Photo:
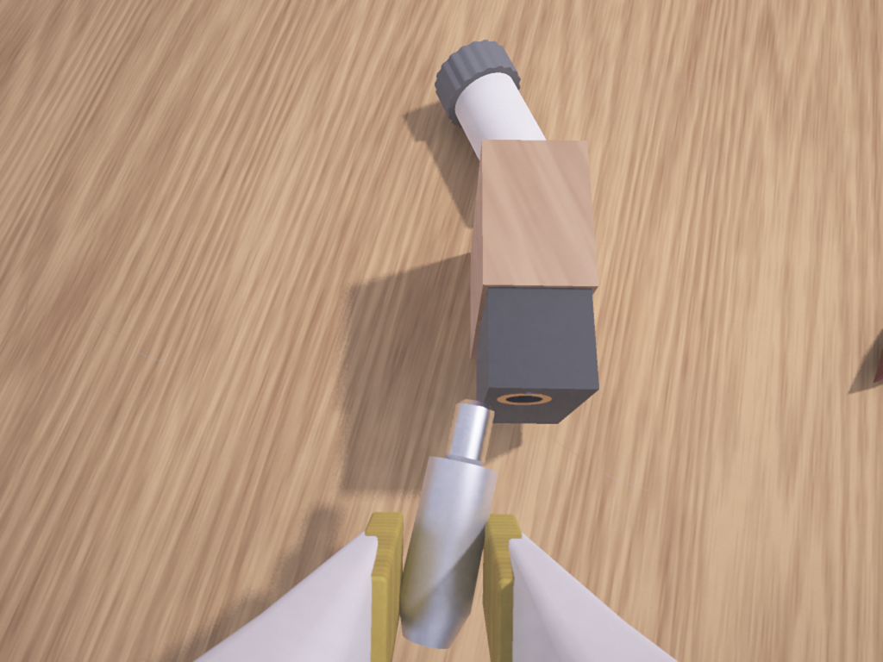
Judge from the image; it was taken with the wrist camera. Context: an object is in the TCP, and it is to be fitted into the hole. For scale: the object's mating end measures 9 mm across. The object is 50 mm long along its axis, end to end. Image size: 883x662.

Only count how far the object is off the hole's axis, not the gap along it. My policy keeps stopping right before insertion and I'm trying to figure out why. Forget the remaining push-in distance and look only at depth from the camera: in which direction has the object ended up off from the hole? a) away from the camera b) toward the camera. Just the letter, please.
b
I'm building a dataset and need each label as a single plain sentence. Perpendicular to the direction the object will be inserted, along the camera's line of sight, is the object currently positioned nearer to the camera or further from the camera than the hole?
It is positioned nearer to the camera.
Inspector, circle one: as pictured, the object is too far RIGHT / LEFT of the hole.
Left
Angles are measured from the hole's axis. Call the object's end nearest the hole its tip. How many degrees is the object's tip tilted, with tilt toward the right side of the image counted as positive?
12°
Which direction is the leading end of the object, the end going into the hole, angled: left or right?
right
